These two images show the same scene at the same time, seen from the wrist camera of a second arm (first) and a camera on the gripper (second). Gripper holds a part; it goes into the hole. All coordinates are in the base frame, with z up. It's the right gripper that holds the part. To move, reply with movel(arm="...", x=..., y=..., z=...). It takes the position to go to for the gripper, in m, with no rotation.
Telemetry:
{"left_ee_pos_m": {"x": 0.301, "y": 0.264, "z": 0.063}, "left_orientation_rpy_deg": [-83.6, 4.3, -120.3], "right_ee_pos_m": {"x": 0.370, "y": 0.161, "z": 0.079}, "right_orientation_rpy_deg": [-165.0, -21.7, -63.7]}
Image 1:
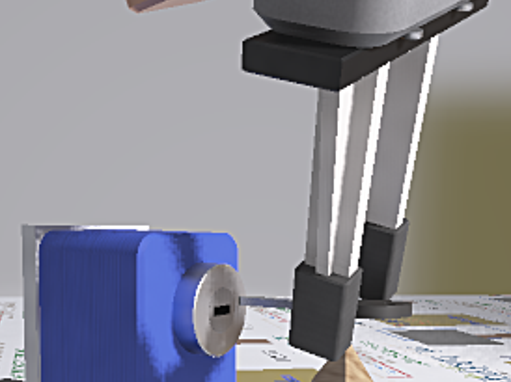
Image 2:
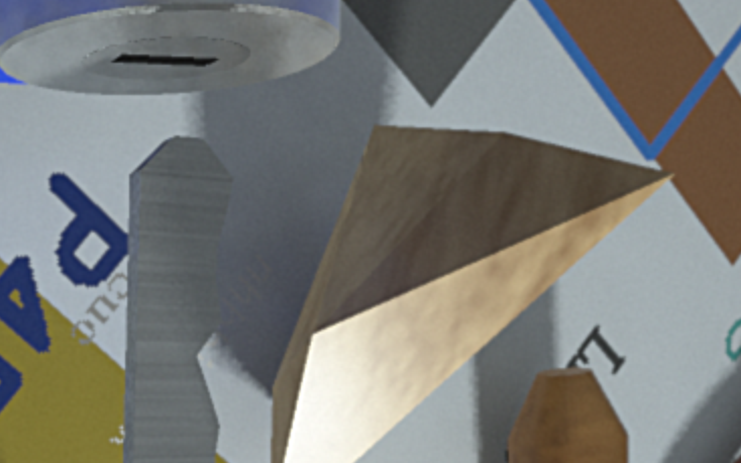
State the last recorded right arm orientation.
[-165.0, -21.7, -63.7]
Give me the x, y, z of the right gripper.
{"x": 0.370, "y": 0.161, "z": 0.079}
